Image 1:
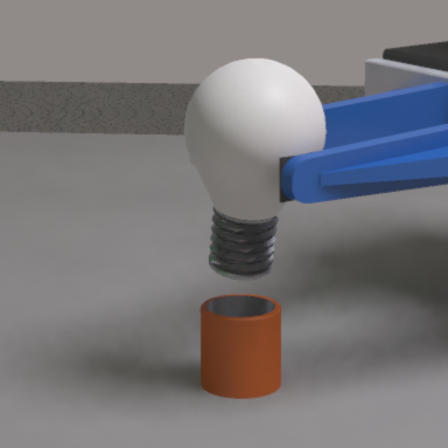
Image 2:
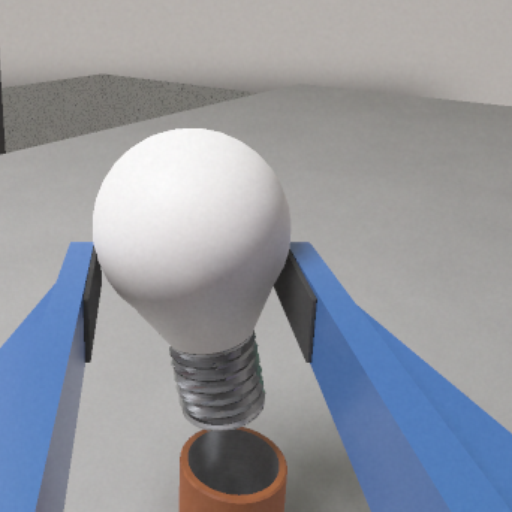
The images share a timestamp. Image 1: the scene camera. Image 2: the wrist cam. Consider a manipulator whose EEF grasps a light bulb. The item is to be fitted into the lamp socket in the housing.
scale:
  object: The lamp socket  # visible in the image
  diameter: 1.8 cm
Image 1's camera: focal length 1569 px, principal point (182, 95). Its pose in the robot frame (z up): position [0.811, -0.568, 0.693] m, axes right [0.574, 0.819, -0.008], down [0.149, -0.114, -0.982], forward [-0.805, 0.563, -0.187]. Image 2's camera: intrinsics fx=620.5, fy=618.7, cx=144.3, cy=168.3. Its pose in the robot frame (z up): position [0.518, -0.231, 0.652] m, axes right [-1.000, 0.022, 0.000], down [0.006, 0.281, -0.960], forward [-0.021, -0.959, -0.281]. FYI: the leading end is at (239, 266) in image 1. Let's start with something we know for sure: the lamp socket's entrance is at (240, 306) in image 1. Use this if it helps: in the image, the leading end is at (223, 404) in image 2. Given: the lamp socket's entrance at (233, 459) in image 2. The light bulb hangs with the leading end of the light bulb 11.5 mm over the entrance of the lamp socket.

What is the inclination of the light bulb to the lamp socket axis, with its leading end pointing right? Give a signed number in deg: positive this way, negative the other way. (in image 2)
+11
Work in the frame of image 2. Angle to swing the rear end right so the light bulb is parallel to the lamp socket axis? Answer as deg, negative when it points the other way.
+11
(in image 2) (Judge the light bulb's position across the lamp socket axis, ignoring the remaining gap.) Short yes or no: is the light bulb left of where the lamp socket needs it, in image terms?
Yes
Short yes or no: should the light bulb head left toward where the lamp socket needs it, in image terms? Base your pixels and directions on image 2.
No
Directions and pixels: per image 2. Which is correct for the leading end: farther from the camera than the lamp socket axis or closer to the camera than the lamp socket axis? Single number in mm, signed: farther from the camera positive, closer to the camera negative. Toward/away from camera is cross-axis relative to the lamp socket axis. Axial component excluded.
+1.4
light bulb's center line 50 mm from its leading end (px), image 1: (259, 83)
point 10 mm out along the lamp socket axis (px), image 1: (240, 269)
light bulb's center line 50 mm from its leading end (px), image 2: (178, 162)
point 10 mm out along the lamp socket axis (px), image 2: (235, 417)
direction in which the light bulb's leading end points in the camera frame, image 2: [0.19, 0.95, 0.26]
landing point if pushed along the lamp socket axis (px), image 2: (221, 453)
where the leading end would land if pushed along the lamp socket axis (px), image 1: (240, 309)
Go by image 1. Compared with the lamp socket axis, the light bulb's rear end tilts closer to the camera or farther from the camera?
closer
